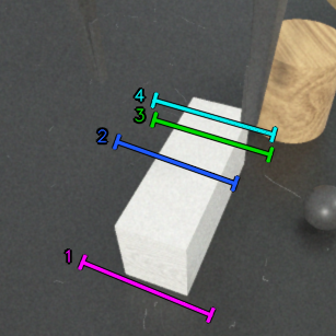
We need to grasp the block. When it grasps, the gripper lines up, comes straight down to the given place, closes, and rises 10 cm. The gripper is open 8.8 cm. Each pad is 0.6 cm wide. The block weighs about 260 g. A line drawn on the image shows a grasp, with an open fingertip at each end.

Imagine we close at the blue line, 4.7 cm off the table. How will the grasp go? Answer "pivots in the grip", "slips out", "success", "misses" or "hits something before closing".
success
